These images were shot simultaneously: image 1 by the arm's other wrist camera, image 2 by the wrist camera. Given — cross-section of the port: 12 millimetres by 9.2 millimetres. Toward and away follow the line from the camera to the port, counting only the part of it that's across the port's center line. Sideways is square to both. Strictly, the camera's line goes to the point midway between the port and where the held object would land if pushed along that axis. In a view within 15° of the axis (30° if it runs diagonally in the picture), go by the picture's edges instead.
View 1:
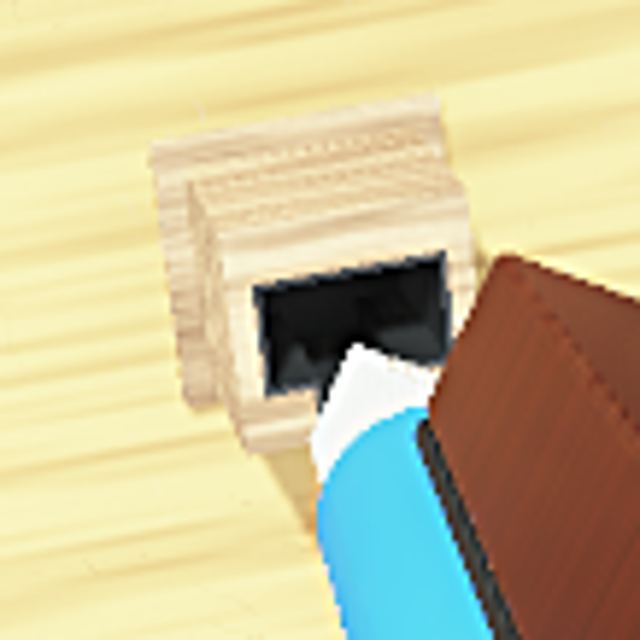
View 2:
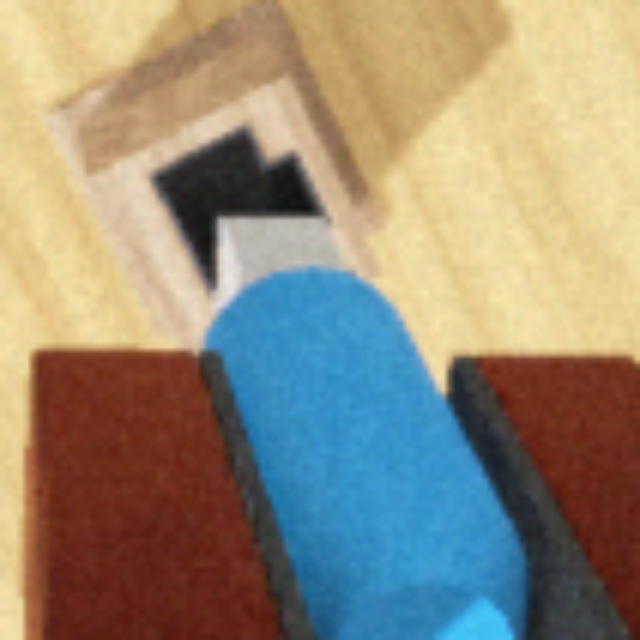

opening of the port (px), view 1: [355, 324]
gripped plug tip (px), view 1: [418, 422]
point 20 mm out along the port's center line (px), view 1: [422, 429]
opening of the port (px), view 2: [236, 226]
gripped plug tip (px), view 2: [264, 301]
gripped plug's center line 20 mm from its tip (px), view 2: [313, 422]
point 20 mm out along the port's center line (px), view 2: [266, 306]
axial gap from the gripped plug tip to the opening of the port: 18.8 mm
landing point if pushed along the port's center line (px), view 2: [236, 225]
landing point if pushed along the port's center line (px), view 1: [355, 324]
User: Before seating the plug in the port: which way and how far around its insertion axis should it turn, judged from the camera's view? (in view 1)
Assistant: counterclockwise 29°
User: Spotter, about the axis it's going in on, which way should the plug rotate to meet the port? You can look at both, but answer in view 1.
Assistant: Counterclockwise
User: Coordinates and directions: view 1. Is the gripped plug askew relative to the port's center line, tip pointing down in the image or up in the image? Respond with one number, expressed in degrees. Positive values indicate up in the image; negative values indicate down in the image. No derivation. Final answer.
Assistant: 1
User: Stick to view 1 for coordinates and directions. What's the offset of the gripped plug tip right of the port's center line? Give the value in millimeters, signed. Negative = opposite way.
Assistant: 0.0
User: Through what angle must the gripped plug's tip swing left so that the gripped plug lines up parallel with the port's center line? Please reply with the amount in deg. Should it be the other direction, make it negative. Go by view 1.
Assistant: 4
